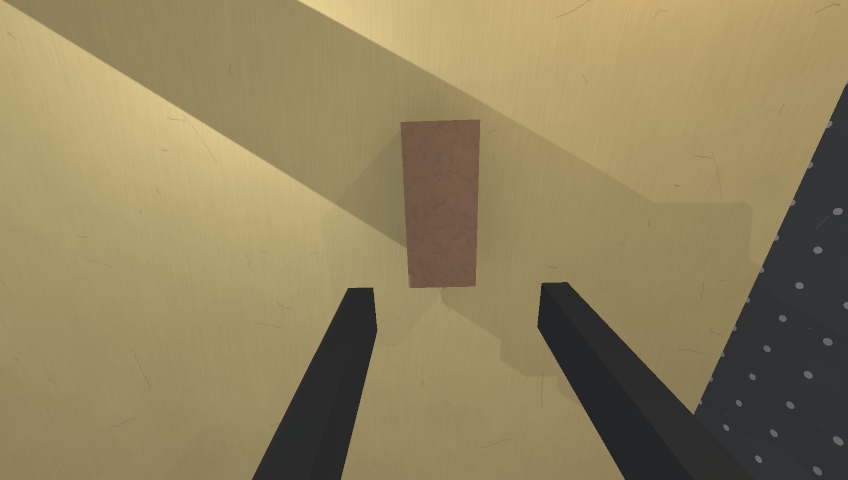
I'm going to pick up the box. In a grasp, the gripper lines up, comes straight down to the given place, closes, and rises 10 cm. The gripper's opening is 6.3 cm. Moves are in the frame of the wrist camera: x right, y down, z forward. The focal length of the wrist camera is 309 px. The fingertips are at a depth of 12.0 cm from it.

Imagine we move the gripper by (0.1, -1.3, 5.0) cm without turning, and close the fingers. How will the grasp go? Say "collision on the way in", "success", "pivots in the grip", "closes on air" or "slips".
success

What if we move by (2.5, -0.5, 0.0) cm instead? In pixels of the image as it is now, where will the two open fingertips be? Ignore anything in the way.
(439, 296) and (603, 291)

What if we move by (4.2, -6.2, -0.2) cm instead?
(484, 146) and (652, 141)

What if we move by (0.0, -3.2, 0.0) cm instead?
(375, 226) and (538, 221)

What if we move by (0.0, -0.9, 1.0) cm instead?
(379, 281) and (529, 277)

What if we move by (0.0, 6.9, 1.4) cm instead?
(380, 461) and (526, 459)

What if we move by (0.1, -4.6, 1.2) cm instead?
(381, 194) and (529, 189)
